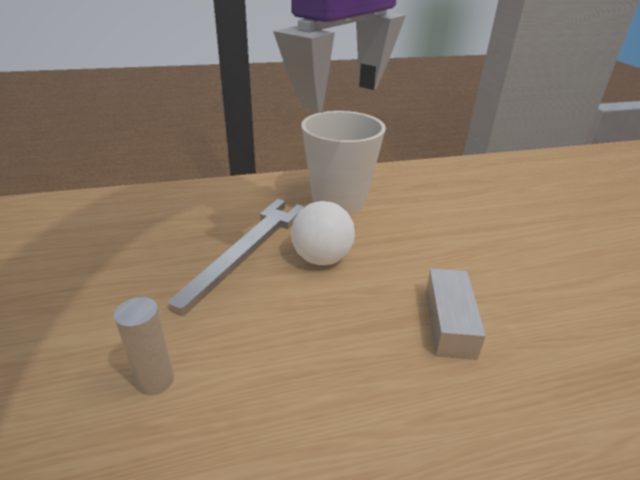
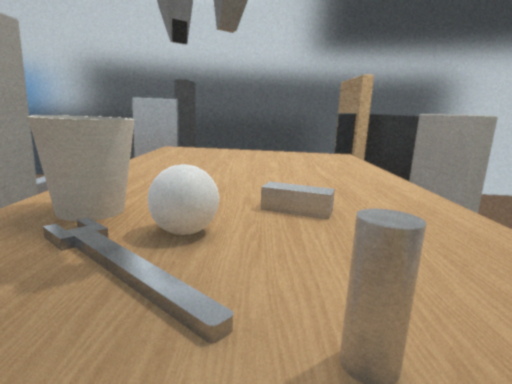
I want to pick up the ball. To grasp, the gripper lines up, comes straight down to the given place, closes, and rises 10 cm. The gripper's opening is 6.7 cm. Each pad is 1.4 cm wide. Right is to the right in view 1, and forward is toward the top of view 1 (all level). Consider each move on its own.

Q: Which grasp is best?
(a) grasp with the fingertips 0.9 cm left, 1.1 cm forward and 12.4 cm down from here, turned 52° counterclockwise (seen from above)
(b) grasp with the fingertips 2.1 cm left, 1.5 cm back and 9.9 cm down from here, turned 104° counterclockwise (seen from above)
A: (a)
